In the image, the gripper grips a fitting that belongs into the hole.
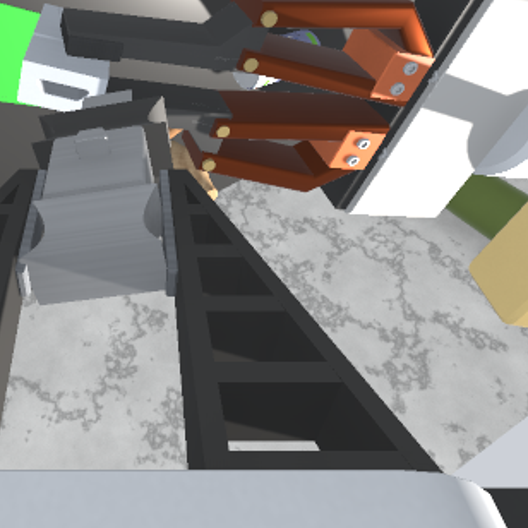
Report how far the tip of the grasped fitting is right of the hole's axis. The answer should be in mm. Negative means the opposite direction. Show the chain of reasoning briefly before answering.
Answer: Tip at (108, 97), hole at (61, 90)
Gap along the axis ≈ 9.7 mm
Pushed straight in, it lands at (109, 80)
Its miss has a component of 45.6 px right
Scale that way ≈ 3.55 px/mm
Offset = 45.6 / 3.55 = 12.8 mm
So: 12.8
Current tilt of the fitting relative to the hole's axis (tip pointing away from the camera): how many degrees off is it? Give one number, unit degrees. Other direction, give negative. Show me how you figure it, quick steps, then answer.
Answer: Tip at (108, 97)
50 mm back along its center line: (100, 226)
If it were straight, that would be at (100, 226)
The difference has a component of 0.0 px towards the camera
At about 3.9 px/mm, that's 0.0 / 3.9 = 0.0 mm
Its rear end leans asin(0.0 / 50) = 0° that way
So: 0
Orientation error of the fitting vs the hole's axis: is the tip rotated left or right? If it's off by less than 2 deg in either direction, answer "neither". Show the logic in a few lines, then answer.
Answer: Tip at (108, 97)
50 mm back along its center line: (100, 226)
If it were straight, that would be at (100, 226)
The difference has a component of 0.0 px right
At about 5.3 px/mm, that's 0.0 / 5.3 = 0.0 mm
Its rear end leans asin(0.0 / 50) = 0° that way
So: neither
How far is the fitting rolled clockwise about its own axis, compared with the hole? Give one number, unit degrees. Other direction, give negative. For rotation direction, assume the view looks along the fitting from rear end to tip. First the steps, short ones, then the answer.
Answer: Across its tip, its midline runs from (85, 101) to (131, 93)
Matched to the hole, that would run from (85, 92) to (130, 102)
So it's rolled about 26° counterclockwise
So: -26
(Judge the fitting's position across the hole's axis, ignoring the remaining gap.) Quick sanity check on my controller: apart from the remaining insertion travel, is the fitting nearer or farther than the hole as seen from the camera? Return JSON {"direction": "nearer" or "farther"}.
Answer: {"direction": "nearer"}
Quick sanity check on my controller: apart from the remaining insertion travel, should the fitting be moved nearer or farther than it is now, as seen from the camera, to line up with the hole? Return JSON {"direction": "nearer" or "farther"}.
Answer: {"direction": "farther"}
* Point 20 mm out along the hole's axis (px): (53, 128)
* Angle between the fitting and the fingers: 0 deg
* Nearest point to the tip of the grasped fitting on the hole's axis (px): (58, 108)
